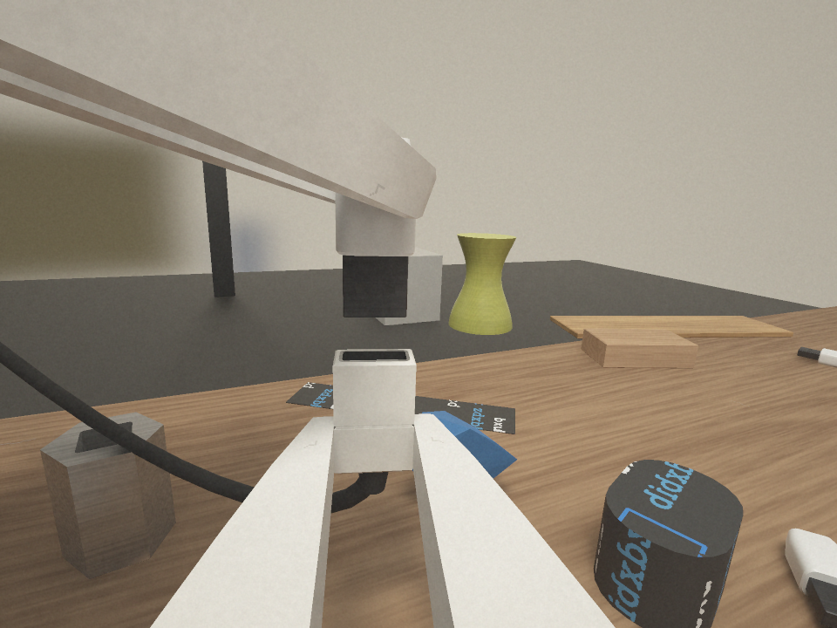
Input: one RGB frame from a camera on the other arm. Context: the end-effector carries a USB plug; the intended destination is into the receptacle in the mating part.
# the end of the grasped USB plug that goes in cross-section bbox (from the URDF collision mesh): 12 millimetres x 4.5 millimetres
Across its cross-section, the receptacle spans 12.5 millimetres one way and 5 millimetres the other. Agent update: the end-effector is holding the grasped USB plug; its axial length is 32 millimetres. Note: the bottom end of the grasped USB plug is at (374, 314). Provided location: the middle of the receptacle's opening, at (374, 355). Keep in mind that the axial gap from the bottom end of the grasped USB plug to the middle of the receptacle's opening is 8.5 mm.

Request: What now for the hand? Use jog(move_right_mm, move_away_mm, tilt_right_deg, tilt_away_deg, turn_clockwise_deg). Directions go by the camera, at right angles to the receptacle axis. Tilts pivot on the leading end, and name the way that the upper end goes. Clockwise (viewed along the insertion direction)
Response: jog(0.0, 0.0, 0, 0, 0)
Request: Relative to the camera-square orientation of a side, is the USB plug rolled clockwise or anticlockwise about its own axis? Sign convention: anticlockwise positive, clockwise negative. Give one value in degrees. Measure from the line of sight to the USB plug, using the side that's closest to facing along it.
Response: 1
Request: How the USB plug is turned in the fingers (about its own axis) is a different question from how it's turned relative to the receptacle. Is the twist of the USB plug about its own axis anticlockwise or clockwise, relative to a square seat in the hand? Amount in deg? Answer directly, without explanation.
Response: 20 degrees clockwise
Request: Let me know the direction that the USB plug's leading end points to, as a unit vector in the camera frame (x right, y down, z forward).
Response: [-0.03, 0.97, 0.26]
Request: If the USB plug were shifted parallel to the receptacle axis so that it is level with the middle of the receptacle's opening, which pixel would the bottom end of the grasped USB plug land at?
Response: (374, 355)
